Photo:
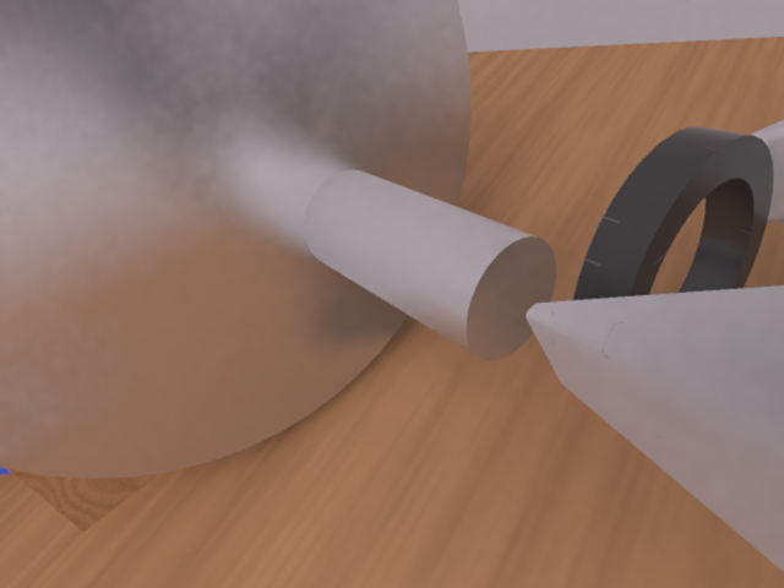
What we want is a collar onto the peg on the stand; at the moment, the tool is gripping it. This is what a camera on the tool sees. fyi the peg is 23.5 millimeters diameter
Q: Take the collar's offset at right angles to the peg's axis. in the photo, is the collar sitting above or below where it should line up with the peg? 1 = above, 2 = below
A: 1
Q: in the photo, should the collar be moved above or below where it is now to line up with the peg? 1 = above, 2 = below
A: 2
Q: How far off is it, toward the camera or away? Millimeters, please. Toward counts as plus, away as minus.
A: +2.8 mm
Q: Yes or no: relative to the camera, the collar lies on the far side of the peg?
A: No
